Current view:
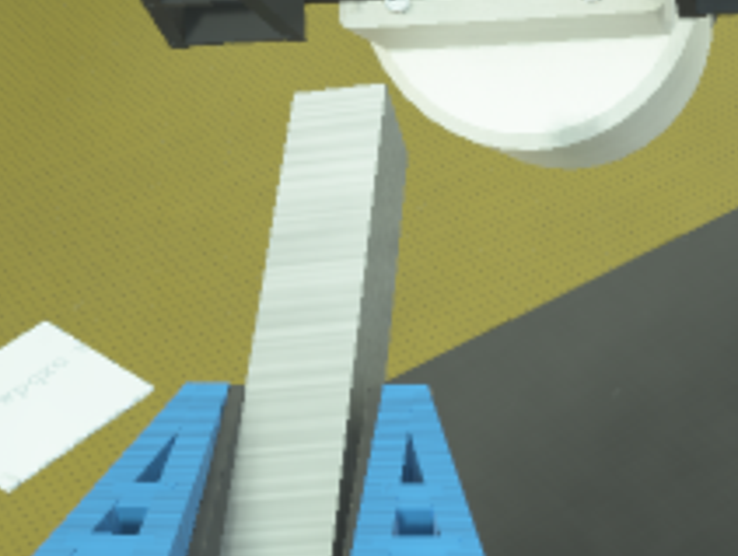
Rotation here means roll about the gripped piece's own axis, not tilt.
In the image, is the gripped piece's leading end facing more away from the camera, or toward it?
away

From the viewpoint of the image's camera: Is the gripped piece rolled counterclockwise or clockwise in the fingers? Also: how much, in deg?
counterclockwise, 9°

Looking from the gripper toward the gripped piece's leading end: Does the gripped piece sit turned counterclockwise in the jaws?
yes
